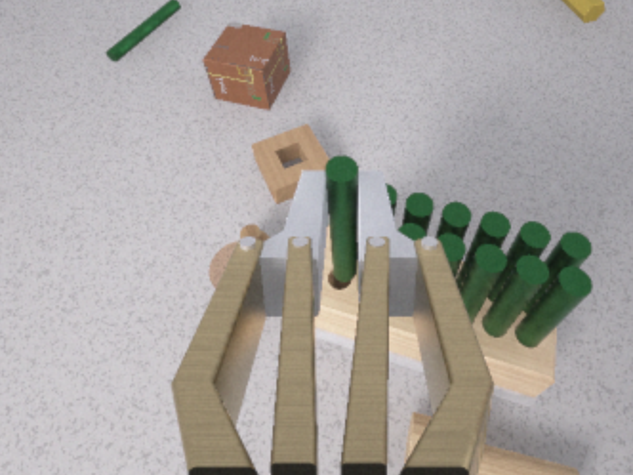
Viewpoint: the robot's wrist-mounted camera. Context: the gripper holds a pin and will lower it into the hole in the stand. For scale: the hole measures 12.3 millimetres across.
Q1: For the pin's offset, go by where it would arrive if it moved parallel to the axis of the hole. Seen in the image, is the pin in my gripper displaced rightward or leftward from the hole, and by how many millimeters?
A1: Rightward, 3 mm

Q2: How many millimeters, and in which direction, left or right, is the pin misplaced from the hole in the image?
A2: 3 mm, right
